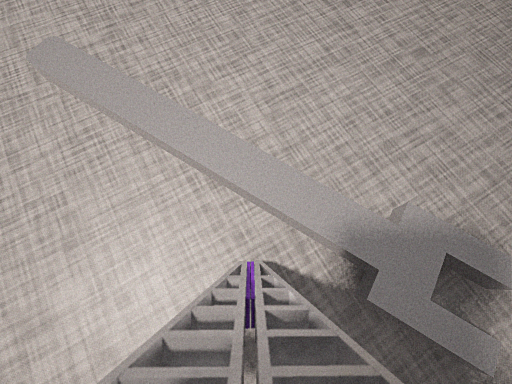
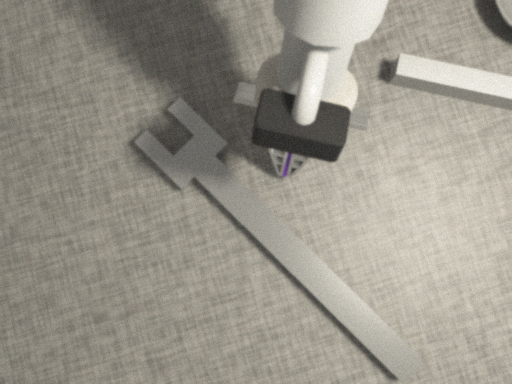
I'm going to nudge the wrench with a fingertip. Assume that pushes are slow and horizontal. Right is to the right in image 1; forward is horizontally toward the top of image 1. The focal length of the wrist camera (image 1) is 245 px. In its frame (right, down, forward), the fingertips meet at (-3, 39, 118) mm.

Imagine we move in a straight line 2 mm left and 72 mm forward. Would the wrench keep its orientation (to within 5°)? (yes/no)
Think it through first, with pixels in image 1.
The push goes from (250, 272) to (247, 141).
In image 1, it goes mostly up.
The center of mass is at (252, 174).
The push's line passes through the center of mass.
Pushing up, through the center of mass, slides it with almost no turn.
Answer: yes

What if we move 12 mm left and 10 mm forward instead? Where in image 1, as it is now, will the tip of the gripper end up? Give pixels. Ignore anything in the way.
(227, 250)

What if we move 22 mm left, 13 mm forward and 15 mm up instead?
(200, 239)
